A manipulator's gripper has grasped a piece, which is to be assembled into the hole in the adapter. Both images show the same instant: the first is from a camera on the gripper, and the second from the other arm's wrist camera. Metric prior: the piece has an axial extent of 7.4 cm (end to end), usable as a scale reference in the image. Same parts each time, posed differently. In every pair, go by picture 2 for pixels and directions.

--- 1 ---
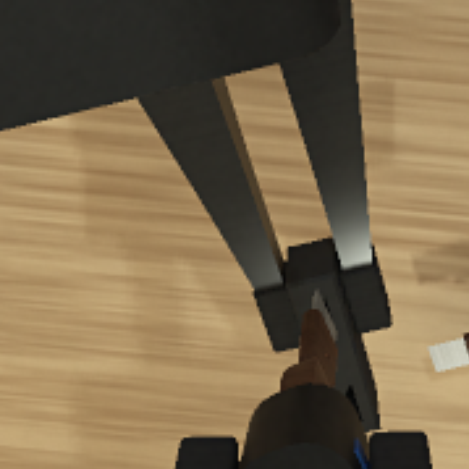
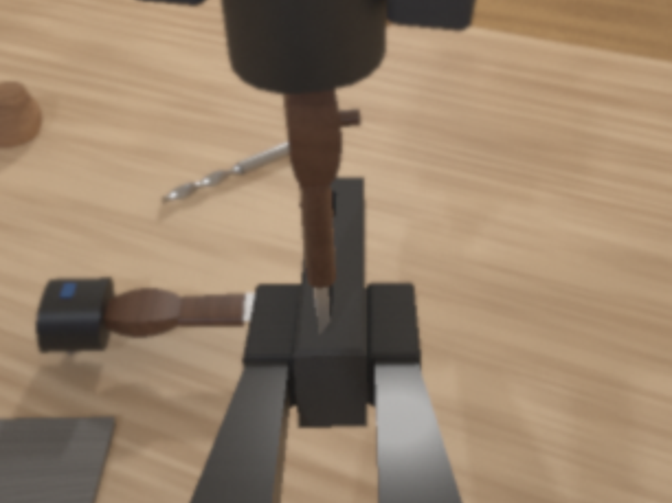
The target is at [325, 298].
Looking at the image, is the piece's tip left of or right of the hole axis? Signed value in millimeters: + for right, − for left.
-1
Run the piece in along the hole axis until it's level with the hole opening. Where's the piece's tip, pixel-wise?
[322, 325]

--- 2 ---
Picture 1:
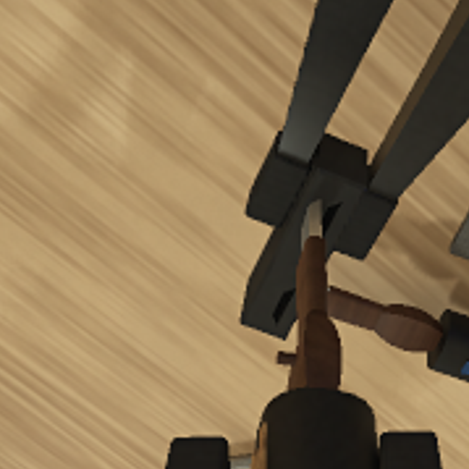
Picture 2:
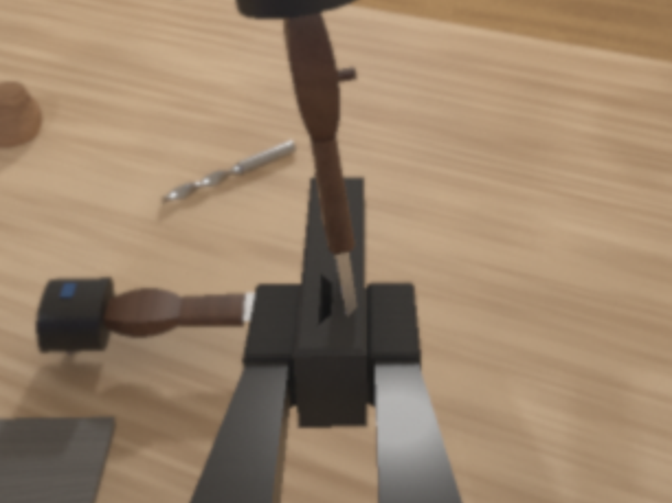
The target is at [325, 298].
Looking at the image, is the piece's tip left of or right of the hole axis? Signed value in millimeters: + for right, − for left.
4
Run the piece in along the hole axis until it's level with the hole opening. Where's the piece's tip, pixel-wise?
[348, 298]

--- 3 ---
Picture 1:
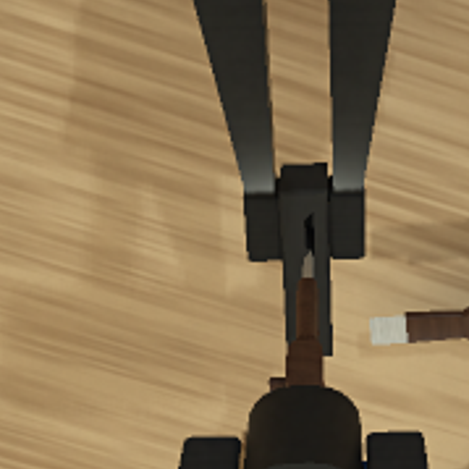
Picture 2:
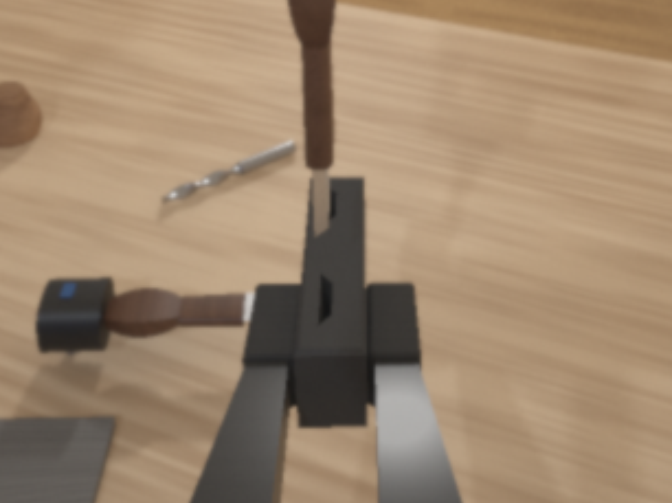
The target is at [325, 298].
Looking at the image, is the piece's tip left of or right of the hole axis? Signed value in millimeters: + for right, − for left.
0
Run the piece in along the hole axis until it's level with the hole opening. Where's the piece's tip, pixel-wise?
[325, 298]

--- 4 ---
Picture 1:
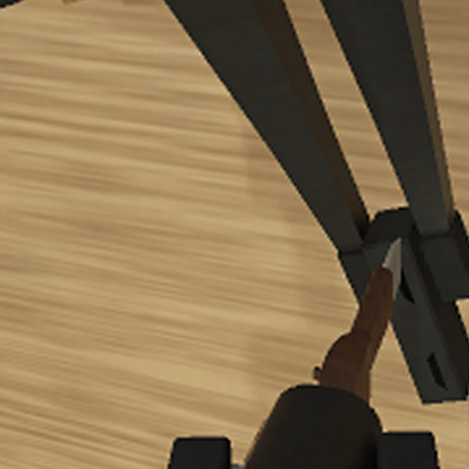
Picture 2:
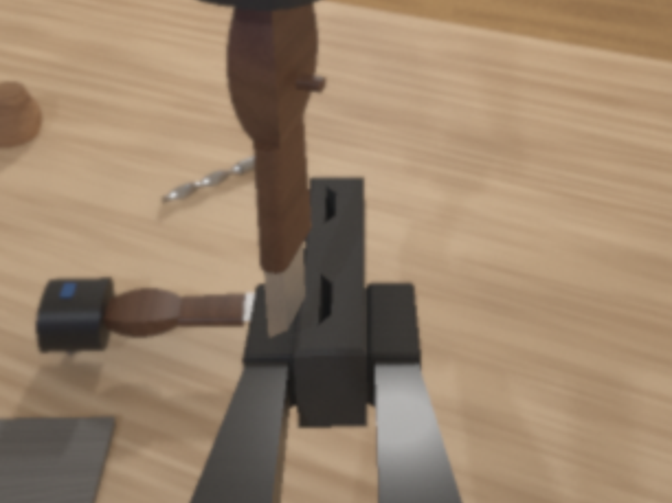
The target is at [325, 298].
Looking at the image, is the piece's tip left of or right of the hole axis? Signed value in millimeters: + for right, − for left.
-6
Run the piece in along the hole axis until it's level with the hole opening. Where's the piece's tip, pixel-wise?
[293, 358]

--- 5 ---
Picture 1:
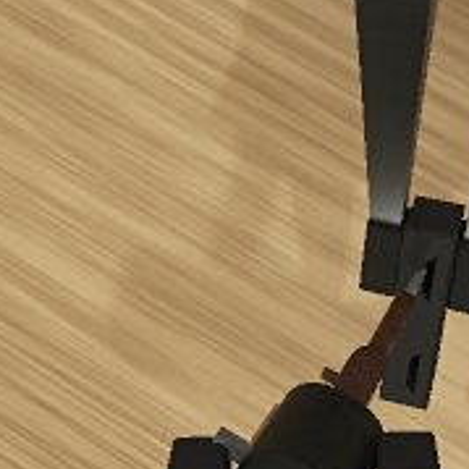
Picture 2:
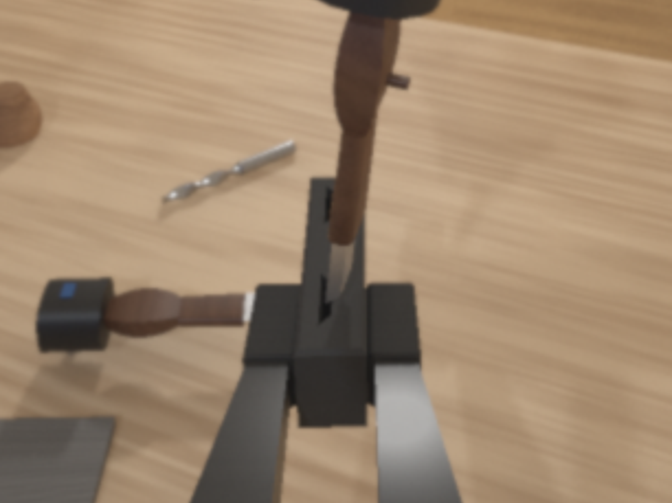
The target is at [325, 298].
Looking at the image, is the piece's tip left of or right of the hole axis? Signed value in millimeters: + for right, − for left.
3
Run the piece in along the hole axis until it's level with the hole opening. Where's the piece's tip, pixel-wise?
[340, 295]
